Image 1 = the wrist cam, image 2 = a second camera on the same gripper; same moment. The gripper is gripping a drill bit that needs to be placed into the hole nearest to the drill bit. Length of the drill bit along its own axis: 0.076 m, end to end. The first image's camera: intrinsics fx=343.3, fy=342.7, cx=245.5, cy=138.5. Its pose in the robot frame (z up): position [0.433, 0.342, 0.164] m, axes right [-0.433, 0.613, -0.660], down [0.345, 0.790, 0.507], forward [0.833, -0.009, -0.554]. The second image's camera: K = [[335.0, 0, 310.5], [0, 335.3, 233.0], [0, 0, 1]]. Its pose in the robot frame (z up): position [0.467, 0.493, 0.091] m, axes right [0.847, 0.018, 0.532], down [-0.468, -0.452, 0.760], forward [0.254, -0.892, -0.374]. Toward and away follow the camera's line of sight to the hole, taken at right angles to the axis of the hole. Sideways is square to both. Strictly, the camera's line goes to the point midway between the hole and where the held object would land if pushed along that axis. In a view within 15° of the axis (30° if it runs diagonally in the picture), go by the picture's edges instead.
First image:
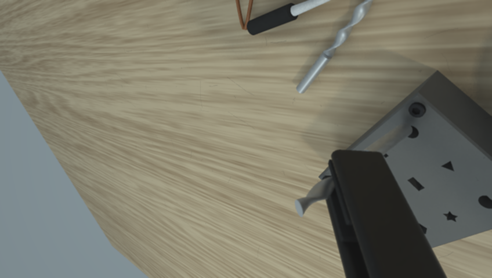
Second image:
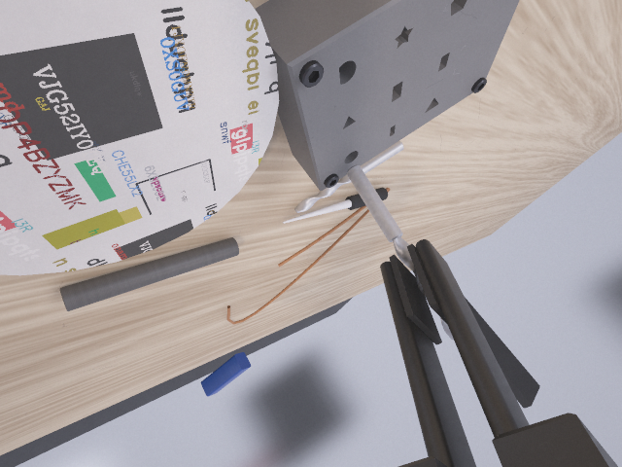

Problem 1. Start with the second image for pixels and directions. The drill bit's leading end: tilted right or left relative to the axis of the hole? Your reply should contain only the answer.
Right

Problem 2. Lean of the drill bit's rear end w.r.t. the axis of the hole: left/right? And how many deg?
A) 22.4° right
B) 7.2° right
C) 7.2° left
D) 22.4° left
C

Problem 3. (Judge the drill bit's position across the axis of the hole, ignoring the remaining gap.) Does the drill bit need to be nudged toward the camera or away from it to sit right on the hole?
Toward it

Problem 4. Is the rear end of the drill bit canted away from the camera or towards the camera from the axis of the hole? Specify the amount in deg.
6.5° away

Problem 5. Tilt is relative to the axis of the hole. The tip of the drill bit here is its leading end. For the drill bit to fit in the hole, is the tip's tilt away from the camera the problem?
No
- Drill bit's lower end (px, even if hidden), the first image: [405, 128]
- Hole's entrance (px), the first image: [411, 131]
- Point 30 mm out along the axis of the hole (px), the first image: [382, 168]
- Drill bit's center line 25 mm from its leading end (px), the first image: [378, 149]
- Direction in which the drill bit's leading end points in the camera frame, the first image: [0.73, -0.36, 0.59]
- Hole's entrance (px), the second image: [351, 157]
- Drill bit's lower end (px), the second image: [352, 168]
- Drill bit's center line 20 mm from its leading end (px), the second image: [377, 208]
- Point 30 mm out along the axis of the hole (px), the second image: [397, 211]
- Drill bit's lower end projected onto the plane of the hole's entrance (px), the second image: [348, 163]
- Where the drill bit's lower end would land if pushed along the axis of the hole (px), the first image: [408, 125]
